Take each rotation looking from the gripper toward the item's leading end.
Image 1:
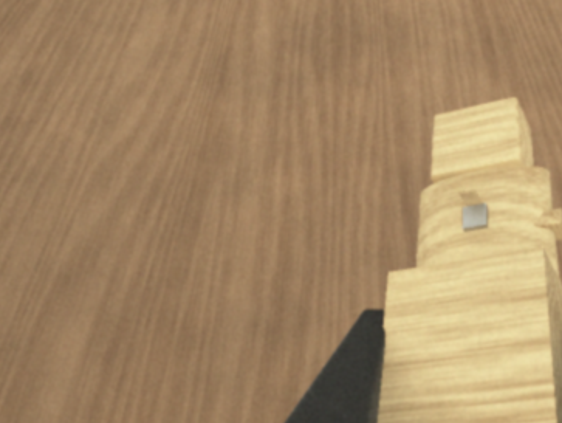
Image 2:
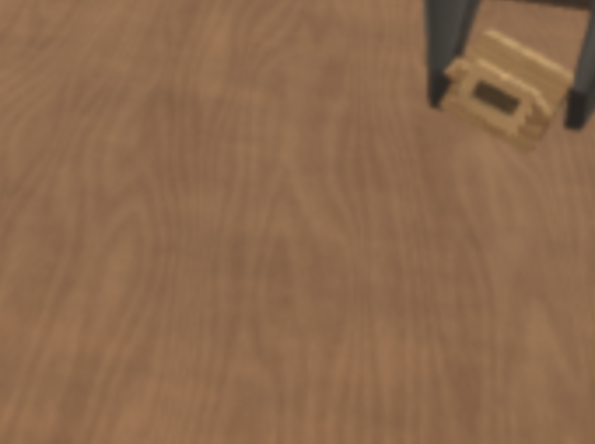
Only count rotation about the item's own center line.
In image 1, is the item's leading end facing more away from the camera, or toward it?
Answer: Away
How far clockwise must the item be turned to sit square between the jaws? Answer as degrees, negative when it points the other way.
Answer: 20
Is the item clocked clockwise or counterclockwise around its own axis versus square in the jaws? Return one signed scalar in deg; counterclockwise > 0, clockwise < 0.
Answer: 20
